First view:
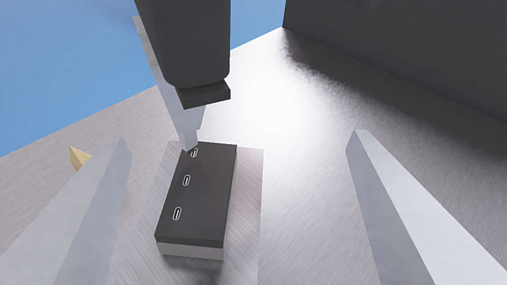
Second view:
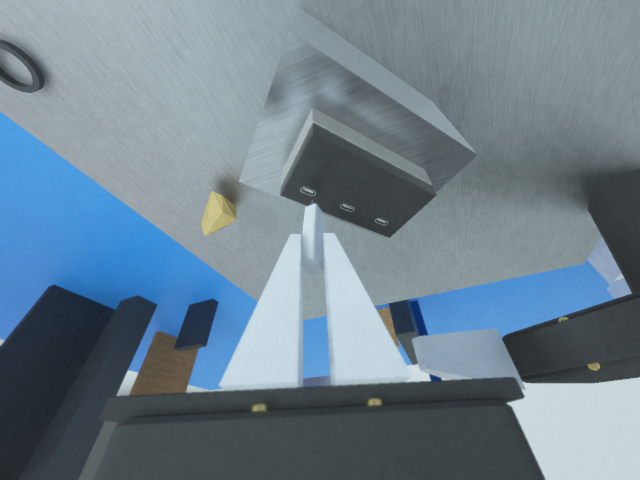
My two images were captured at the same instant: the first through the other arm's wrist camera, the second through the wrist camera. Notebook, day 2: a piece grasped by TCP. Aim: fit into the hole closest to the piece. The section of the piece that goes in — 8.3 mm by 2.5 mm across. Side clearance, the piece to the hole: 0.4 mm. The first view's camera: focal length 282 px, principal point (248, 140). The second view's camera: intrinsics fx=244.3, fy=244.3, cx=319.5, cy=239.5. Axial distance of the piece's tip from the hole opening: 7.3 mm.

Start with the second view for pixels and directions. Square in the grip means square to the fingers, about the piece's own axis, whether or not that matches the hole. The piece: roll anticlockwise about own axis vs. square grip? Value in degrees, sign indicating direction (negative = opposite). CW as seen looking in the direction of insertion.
27
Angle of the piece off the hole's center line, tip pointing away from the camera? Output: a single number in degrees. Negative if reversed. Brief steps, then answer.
If it were straight, the piece would be seen about 40° from end-on
It's seen about 40° from end-on
Its rear end leans 40 - 40 = 0°
Answer: 0
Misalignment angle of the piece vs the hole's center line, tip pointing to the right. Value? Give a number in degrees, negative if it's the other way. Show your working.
Tip at (315, 204)
30 mm back along its center line: (313, 241)
If it were straight, that would be at (316, 242)
The difference has a component of 2.8 px to the left
At about 1.91 px/mm, that's 2.8 / 1.91 = 1.5 mm
Its rear end leans asin(1.5 / 30) = 3° that way, so its tip points to the right
Answer: 3
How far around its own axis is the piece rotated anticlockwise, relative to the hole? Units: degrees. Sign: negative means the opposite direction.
-35
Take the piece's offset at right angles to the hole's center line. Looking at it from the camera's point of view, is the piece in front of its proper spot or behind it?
behind
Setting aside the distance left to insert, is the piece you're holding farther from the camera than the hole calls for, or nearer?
Farther
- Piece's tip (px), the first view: (190, 151)
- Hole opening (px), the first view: (194, 152)
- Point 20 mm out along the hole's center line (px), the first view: (192, 135)
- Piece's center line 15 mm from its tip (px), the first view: (188, 138)
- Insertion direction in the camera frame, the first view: [-0.05, 0.69, 0.72]
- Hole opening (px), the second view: (308, 191)
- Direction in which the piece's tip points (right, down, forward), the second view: [0.03, -0.74, 0.67]
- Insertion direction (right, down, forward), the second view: [-0.02, -0.75, 0.66]
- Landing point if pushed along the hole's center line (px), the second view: (315, 196)
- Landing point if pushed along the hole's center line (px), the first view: (191, 157)
